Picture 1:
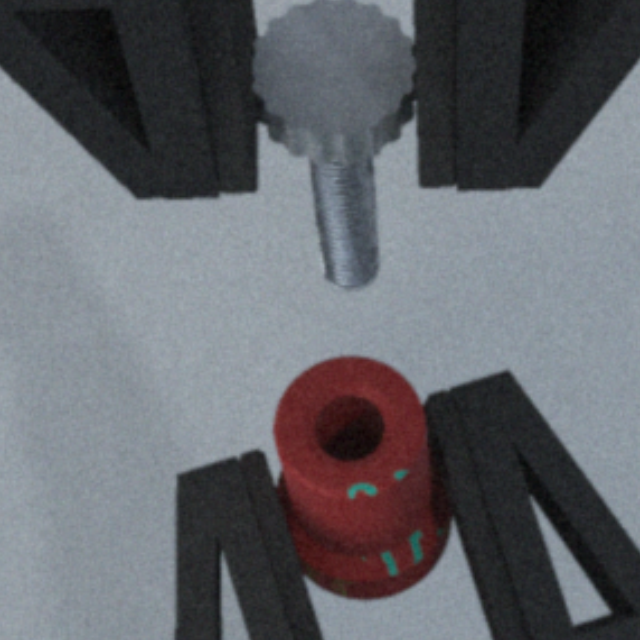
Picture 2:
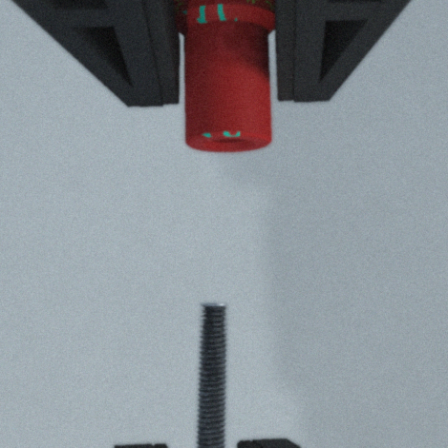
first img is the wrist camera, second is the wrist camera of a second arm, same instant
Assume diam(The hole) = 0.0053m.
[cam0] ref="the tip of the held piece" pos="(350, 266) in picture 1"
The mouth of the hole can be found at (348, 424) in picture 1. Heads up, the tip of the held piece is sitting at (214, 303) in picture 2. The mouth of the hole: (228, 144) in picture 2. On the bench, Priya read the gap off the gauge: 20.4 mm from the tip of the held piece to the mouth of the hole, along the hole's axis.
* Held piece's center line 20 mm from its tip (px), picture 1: (335, 95)
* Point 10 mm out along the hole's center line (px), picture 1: (338, 374)
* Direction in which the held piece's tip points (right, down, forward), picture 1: [0.00, 0.44, 0.90]
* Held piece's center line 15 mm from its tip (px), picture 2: (211, 420)
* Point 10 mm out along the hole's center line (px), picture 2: (230, 220)
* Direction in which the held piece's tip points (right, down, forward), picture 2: [0.02, -0.99, 0.11]
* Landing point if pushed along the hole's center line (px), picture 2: (211, 149)
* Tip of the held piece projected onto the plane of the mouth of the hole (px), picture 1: (369, 381)
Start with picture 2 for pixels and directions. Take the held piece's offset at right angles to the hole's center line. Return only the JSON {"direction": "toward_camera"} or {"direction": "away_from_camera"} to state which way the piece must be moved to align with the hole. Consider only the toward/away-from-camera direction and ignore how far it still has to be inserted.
{"direction": "toward_camera"}
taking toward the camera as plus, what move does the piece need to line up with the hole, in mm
+3 mm
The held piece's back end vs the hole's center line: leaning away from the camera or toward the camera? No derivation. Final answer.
Away
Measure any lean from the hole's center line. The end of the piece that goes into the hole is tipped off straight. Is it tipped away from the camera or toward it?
toward
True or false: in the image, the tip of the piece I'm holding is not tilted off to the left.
True
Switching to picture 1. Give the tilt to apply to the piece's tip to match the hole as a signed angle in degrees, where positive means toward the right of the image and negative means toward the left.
+2°
